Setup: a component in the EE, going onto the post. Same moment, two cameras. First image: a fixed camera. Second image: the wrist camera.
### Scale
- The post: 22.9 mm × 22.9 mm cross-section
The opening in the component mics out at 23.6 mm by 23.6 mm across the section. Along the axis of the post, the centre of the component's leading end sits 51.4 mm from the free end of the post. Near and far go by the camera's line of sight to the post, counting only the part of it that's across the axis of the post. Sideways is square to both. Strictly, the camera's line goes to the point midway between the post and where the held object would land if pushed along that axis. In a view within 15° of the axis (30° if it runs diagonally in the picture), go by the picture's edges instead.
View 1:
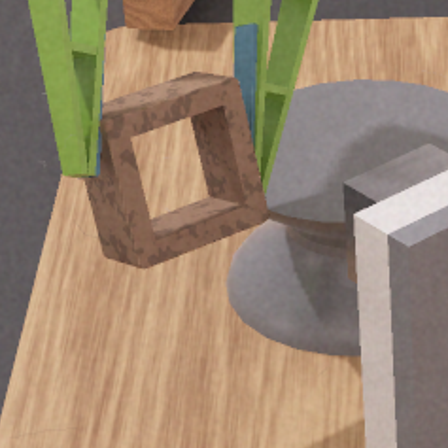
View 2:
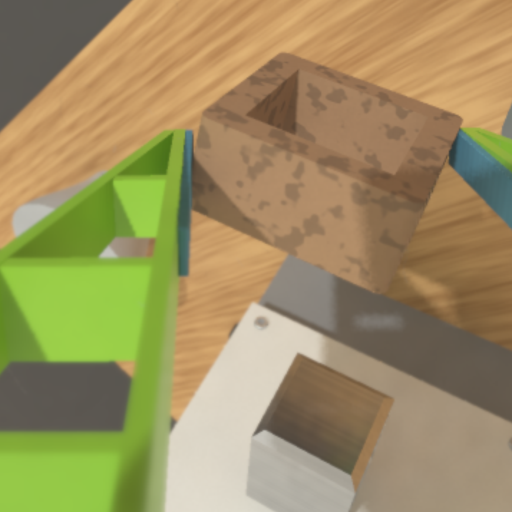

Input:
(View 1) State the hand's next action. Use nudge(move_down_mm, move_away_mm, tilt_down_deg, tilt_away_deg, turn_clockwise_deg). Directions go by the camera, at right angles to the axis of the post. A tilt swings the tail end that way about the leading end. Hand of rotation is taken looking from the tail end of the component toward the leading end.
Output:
nudge(-14.8, 2.4, -10, -14, 2)
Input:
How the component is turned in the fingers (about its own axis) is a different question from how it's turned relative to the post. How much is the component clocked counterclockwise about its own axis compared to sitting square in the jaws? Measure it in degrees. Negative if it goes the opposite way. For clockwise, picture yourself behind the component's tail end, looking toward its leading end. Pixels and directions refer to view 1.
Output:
-27
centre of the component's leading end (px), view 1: (189, 172)
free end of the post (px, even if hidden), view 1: (382, 206)
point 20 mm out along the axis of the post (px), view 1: (321, 171)
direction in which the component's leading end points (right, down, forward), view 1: [0.61, 0.11, -0.78]
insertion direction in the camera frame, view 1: [0.68, 0.37, -0.63]
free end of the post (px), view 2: (325, 413)
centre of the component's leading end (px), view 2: (313, 200)
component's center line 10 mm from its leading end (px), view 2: (329, 151)
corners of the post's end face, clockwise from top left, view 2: (302, 358), (384, 397), (350, 475), (264, 429)
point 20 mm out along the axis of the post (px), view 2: (337, 365)
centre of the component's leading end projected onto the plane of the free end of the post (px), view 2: (290, 355)
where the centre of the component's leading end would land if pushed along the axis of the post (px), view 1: (338, 264)
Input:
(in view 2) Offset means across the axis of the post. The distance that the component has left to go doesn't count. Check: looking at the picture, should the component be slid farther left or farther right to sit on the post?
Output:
Farther right
